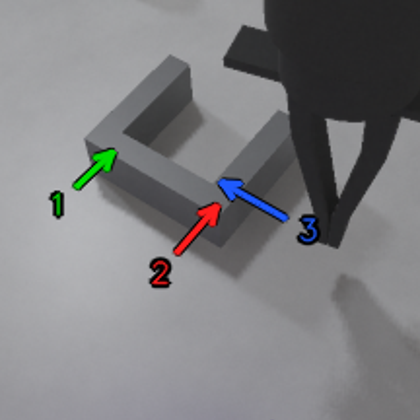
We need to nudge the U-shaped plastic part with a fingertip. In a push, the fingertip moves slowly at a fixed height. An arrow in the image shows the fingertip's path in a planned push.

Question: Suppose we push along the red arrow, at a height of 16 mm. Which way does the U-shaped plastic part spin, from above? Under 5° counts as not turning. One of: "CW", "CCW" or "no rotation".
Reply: CCW
